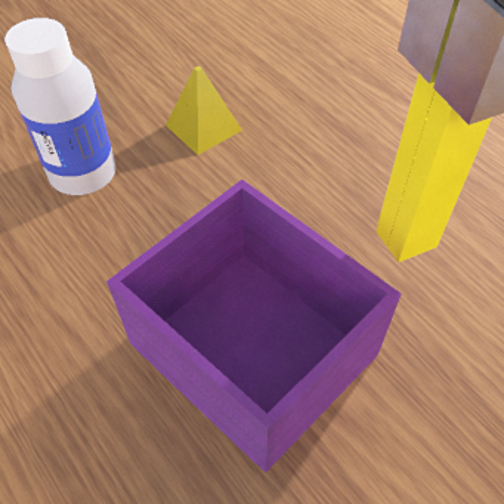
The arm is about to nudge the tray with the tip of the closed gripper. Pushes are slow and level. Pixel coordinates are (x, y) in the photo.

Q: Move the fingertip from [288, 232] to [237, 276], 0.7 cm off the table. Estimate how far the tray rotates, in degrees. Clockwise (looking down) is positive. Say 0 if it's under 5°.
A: -19
